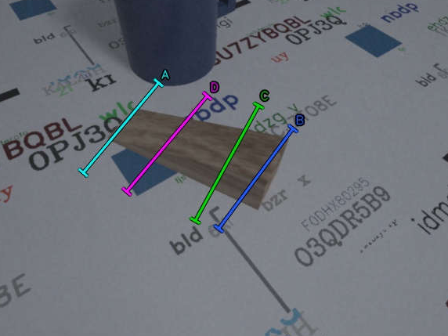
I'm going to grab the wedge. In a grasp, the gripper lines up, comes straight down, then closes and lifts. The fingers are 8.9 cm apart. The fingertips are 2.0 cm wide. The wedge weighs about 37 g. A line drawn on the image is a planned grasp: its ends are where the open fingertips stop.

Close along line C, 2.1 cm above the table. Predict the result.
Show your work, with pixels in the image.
Open fingertips: (195, 220) and (258, 105)
Way in: clear.
The fingers overlap it by 0.8 cm from their tips.
Width at the pads: 3.1 cm
Once gripped, the pads press on it head-on.
Weight: about 37 g
Center of mass: (211, 154), 1.4 cm horizontally from the middle of where it's gripped
The pads can hold that.
Answer: It's held firmly, and lifts cleanly.
